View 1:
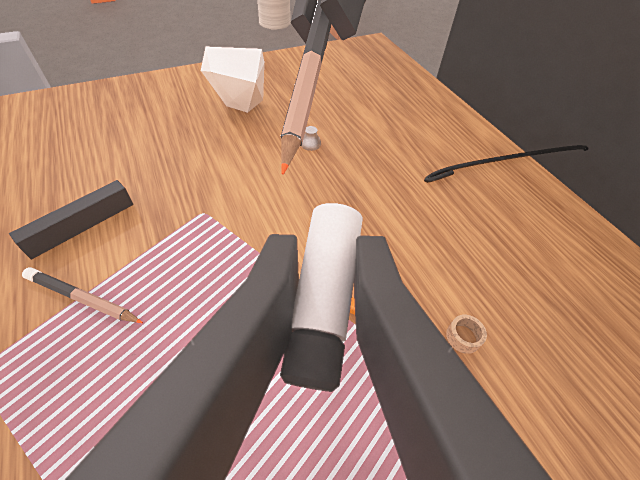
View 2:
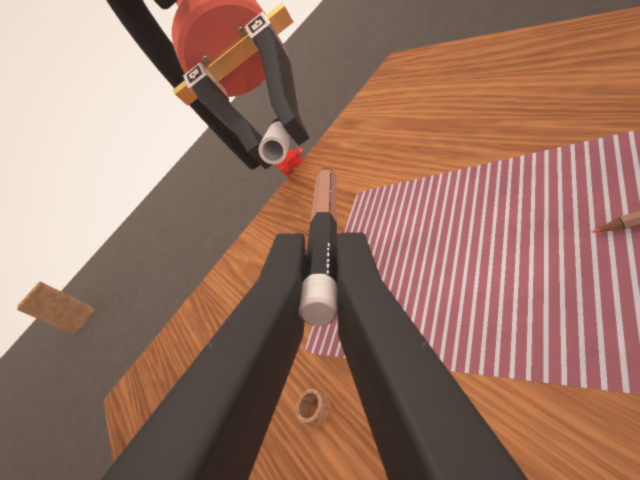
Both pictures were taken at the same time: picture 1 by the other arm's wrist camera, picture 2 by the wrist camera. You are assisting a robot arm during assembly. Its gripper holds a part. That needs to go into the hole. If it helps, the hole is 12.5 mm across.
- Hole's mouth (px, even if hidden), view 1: (337, 216)
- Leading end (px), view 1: (282, 173)
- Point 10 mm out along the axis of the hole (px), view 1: (341, 191)
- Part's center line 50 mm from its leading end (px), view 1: (305, 84)
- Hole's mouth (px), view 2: (272, 150)
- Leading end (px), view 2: (326, 166)
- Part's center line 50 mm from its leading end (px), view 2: (324, 204)
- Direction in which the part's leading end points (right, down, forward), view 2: [0.04, -0.49, 0.87]
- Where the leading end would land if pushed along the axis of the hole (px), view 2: (326, 151)
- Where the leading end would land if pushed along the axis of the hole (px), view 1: (268, 230)
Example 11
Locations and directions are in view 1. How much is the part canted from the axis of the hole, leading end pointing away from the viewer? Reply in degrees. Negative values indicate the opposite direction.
1
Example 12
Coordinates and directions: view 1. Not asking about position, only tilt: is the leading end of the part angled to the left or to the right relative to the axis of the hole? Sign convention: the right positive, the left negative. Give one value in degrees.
0
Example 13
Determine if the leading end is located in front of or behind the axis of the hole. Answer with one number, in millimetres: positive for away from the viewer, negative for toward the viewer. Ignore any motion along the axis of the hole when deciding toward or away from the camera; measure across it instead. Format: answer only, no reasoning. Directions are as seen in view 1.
22
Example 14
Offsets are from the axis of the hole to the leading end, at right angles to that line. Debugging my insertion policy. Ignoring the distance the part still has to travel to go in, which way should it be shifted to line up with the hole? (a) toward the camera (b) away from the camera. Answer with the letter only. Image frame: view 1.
a
